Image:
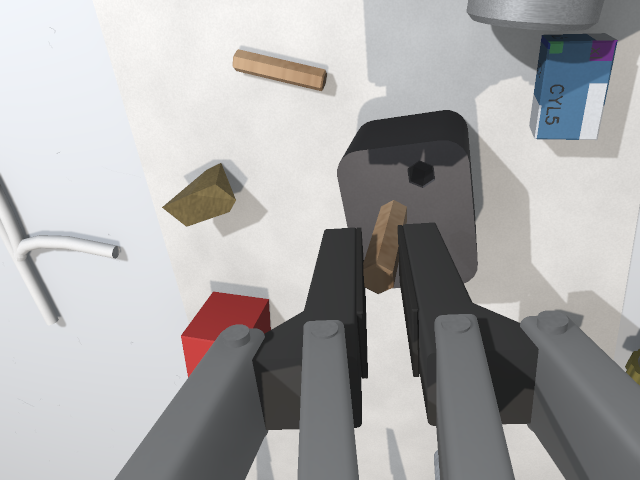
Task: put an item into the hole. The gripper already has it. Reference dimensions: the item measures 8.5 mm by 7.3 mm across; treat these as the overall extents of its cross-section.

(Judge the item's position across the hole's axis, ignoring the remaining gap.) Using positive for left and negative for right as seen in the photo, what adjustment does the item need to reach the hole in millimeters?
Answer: -6 mm
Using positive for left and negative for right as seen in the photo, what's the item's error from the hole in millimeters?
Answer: +6 mm
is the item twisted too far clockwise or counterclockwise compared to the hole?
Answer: clockwise
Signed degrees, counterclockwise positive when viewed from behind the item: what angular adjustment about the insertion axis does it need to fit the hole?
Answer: +6
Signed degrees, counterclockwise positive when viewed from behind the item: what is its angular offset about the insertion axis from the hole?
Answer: -6
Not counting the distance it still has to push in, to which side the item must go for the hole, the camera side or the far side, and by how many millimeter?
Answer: To the camera side, 1 mm.
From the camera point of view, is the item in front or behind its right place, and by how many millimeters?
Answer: Behind, 1 mm
